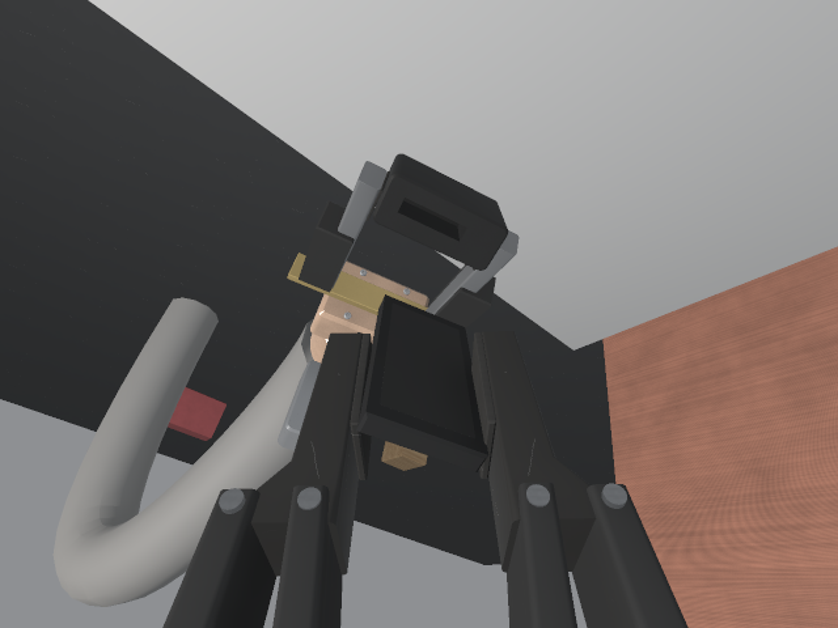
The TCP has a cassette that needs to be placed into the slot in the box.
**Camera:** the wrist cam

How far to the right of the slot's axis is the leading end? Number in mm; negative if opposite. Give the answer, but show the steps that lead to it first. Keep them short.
Leading end at (422, 317), slot at (432, 220)
Gap along the axis ≈ 69.6 mm
Pushed straight in, it lands at (424, 241)
Its miss has a component of 8.7 px to the left
Scale that way ≈ 2.07 px/mm
Offset = 8.7 / 2.07 = 4.2 mm
So: -4.2
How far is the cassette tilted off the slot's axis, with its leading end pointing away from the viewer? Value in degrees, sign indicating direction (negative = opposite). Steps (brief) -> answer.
If it were straight, the cassette would be seen about 32° from end-on
It's seen about 27° from end-on
Its rear end leans 32 - 27 = 5° toward the viewer, so its leading end points away from the viewer
So: 5
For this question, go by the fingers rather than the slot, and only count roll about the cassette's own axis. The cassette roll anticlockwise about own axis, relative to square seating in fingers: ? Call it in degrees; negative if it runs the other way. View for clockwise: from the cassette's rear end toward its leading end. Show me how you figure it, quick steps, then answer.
Across its leading end, its midline runs from (384, 301) to (459, 332)
Square in the fingers, that would run from (381, 317) to (463, 316)
So it's rolled about 25° clockwise
So: -25
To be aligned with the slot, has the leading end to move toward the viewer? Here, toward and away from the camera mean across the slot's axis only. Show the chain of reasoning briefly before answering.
Leading end at (422, 317), slot at (432, 220)
Gap along the axis ≈ 69.6 mm
Pushed straight in, it lands at (424, 241)
Its miss has a component of 21.1 px away from the viewer
Scale that way ≈ 1.95 px/mm
Offset = 21.1 / 1.95 = 10.8 mm
So: Yes
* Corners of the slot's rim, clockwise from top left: (404, 197), (467, 227), (459, 241), (397, 212)
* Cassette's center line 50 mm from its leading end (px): (423, 403)
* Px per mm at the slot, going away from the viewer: 2.0
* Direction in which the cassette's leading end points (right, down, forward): [-0.01, -0.45, 0.89]
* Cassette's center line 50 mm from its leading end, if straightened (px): (420, 416)
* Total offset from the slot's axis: 11.6 mm
